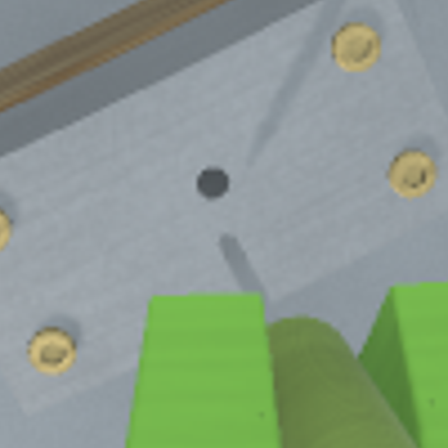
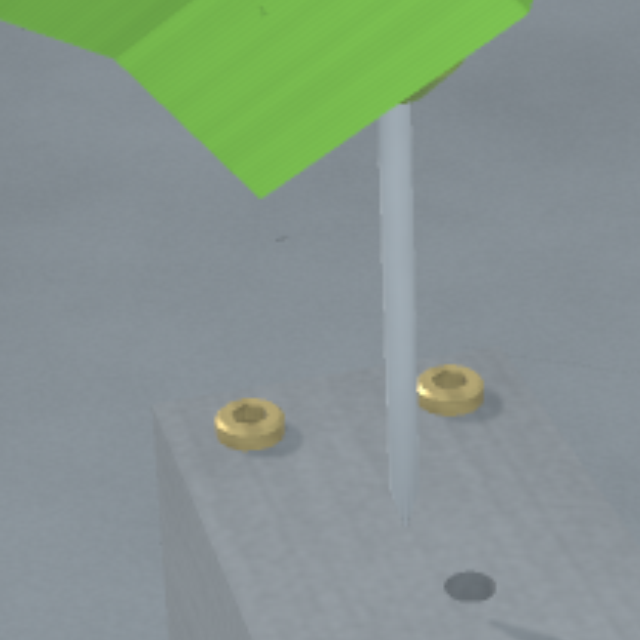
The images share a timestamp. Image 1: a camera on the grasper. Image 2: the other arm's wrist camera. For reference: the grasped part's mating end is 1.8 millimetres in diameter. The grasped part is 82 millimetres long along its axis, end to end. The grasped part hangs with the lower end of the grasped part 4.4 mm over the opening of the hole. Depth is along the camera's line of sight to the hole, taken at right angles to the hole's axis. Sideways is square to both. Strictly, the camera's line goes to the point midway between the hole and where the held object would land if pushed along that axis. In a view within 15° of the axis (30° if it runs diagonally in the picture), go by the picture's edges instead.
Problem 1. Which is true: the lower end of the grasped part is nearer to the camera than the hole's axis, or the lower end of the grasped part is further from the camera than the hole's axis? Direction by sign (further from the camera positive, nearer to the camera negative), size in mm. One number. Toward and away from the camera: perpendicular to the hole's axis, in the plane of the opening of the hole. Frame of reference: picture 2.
0.1

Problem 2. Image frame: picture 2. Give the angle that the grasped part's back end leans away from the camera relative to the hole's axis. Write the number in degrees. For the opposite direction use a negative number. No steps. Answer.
-0.3

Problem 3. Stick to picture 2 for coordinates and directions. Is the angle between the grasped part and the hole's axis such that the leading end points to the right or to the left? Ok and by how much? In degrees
Right, 0.7°

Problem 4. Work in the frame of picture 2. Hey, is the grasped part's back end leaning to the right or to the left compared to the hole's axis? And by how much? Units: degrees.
Left, 0.7°

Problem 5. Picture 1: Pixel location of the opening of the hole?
(213, 183)

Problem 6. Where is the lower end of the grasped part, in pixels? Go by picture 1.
(223, 235)

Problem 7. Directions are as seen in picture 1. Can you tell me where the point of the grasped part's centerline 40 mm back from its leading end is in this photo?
(328, 435)

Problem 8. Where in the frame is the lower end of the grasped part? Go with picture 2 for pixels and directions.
(405, 525)

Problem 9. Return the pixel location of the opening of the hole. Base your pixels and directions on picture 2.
(470, 586)

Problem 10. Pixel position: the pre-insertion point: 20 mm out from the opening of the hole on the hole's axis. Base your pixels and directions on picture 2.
(471, 294)

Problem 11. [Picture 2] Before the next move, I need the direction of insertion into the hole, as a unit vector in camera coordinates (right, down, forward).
[0.04, 0.87, 0.49]

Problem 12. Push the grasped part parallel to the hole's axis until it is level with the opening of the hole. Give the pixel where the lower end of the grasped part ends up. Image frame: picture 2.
(406, 585)

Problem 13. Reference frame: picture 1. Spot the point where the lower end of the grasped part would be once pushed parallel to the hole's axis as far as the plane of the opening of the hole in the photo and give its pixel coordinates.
(216, 221)

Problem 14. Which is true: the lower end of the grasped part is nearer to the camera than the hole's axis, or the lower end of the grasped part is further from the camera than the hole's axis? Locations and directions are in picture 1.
Further
